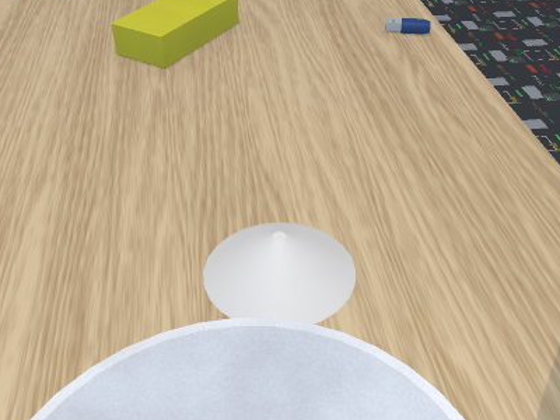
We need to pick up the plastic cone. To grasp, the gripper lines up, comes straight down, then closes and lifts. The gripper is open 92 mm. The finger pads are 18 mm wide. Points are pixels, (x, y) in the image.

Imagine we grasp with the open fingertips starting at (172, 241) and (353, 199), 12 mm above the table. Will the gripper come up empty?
Yes
